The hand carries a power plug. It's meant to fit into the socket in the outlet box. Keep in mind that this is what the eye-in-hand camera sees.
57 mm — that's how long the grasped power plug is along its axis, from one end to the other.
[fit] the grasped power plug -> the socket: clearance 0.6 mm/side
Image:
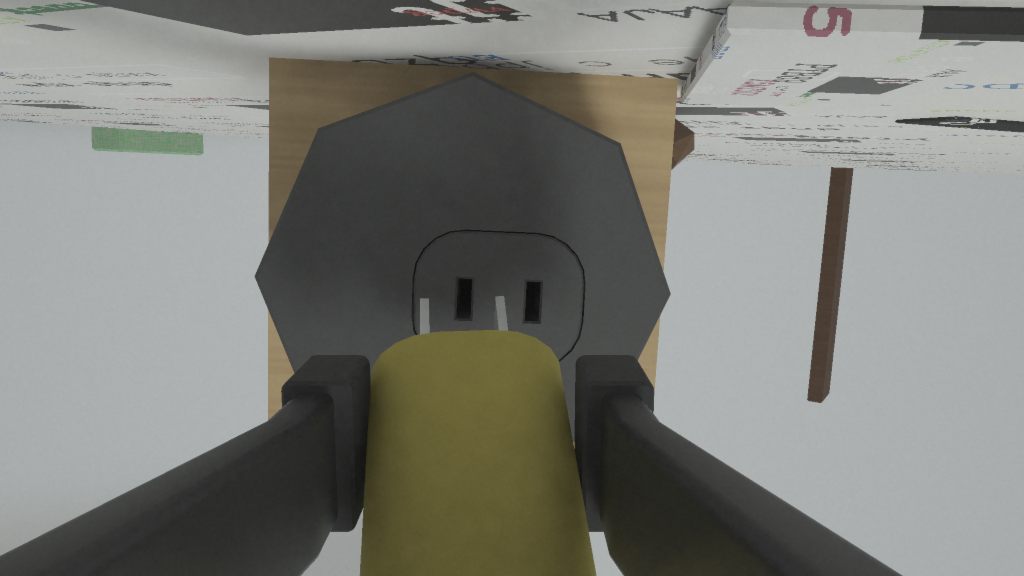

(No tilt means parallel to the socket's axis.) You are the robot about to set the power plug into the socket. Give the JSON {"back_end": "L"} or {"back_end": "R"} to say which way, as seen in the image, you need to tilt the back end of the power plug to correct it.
{"back_end": "L"}
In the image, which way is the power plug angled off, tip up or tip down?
Tip up
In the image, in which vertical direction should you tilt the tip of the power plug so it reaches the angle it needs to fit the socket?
Down
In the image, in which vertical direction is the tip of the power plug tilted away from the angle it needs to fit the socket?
Up
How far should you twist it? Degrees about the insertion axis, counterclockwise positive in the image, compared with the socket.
-3
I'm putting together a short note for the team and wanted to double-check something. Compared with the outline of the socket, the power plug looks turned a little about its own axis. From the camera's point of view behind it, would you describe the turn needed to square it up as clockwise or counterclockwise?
Clockwise
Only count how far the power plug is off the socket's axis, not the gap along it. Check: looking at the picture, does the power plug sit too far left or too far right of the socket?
Too far left
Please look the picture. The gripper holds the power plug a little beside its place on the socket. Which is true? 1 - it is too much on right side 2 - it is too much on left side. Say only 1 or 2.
2
